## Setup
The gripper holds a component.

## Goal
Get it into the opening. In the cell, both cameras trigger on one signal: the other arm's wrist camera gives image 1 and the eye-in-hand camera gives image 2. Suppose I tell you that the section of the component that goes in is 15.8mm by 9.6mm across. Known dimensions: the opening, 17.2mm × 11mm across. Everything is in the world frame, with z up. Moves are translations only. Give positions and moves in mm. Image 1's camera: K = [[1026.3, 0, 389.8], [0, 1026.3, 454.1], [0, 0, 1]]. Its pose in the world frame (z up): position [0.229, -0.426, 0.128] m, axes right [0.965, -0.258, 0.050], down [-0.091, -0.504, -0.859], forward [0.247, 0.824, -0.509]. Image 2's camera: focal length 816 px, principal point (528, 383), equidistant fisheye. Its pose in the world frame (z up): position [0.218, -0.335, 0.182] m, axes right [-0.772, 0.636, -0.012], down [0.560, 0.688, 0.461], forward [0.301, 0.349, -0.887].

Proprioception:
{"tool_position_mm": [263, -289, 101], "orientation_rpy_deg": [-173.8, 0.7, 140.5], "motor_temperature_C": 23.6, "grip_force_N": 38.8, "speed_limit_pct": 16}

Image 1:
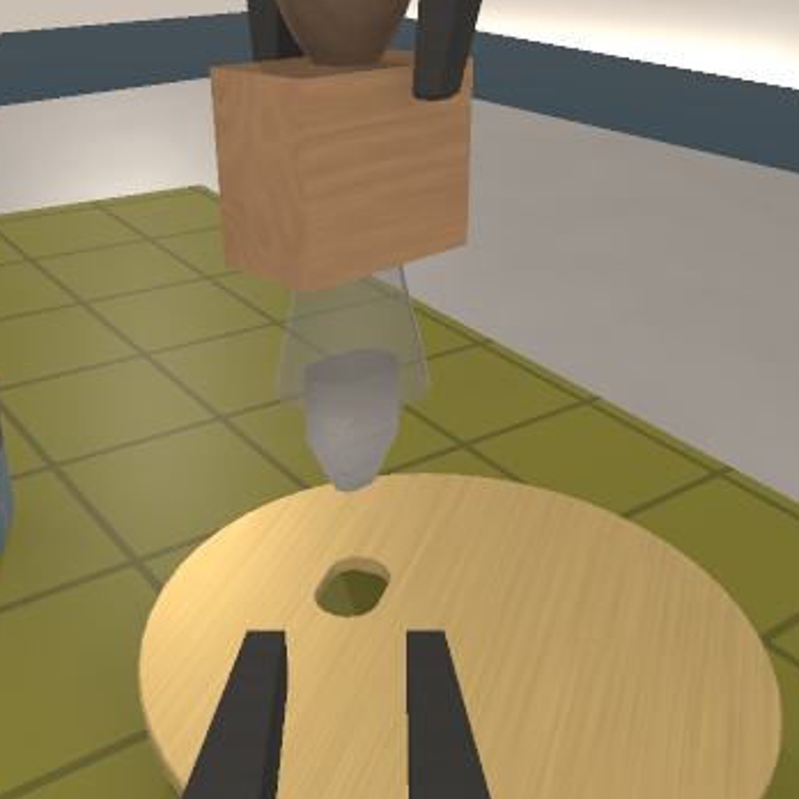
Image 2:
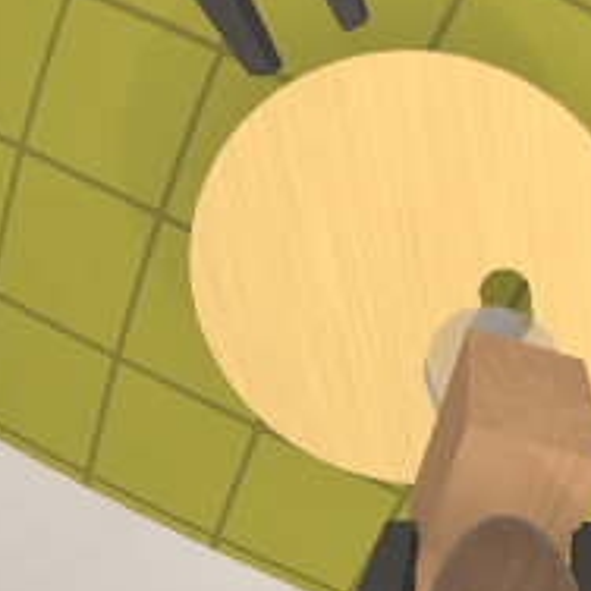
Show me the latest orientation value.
[-173.8, 0.7, 140.5]
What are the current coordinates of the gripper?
[263, -289, 101]
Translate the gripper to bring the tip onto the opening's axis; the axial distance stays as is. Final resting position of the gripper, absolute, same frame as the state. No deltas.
[265, -283, 101]
